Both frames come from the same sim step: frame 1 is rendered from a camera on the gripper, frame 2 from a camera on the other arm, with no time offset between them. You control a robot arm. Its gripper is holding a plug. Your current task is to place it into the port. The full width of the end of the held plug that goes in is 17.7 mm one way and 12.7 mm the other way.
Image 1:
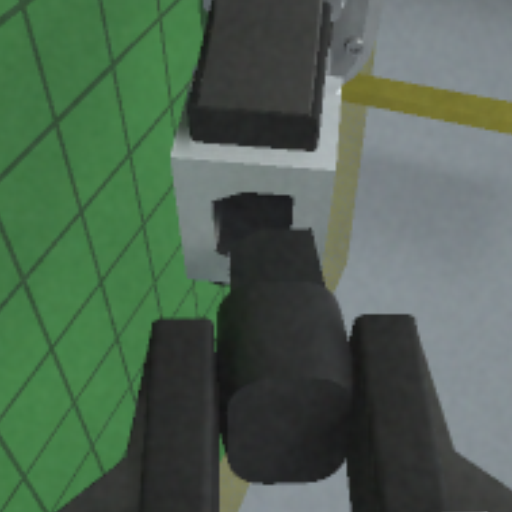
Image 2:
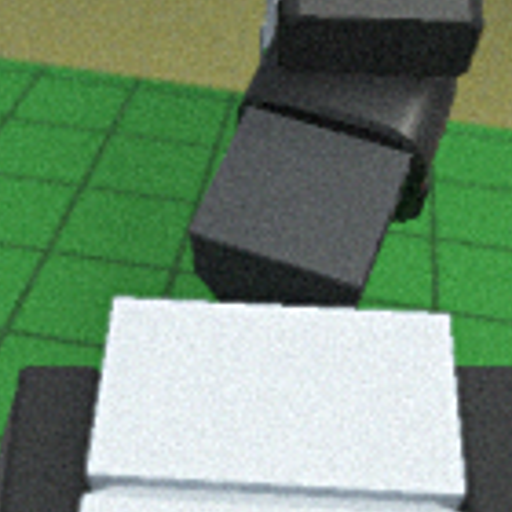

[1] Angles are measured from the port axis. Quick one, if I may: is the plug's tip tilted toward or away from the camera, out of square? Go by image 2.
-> Away
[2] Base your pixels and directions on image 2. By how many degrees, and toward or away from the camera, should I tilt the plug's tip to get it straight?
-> 9.2 degrees, toward the camera.
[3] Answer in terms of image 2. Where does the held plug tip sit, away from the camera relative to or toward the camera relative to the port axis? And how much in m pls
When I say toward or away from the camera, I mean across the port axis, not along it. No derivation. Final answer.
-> Toward, 0.0037 m
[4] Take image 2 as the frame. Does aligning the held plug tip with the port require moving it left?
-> No
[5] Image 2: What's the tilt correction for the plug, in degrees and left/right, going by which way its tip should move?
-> 18.6° right
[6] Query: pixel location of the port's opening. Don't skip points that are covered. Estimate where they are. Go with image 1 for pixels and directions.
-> [252, 231]
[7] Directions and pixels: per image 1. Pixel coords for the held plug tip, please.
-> [268, 276]
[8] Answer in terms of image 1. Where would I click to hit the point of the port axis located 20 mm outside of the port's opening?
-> [236, 330]
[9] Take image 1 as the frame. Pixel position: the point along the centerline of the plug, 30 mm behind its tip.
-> [285, 407]
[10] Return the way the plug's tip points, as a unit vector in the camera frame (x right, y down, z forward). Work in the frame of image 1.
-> [-0.05, -0.64, 0.77]
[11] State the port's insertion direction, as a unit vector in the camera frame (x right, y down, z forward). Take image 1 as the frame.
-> [0.12, -0.84, 0.53]
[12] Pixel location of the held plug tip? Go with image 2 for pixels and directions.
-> [271, 292]
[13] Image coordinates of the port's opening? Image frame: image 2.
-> [273, 381]
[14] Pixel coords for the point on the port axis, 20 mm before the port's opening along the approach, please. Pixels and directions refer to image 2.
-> [278, 233]
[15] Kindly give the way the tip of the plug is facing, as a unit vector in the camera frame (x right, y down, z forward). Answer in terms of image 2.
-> [-0.37, 0.86, -0.34]
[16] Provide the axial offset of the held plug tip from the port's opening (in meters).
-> 0.0086 m
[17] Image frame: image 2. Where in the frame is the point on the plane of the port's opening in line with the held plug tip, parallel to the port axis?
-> [268, 360]
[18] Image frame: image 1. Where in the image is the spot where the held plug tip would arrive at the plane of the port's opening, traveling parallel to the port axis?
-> [274, 236]
